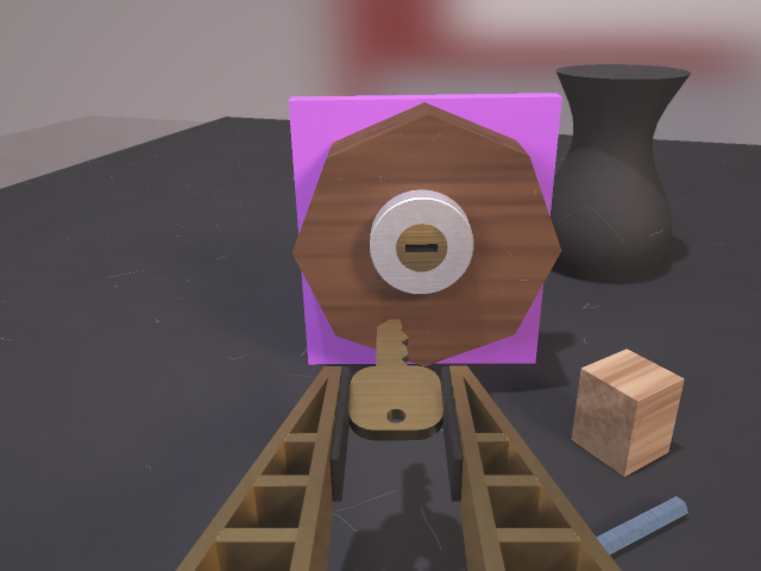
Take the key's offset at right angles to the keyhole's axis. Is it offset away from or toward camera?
Away
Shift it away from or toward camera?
Toward
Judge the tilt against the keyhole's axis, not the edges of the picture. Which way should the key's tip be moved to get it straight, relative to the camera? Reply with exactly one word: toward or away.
away
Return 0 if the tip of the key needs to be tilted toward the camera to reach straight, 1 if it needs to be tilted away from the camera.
1
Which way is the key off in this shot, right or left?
It's off to the left.
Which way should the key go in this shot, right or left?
It should go right.
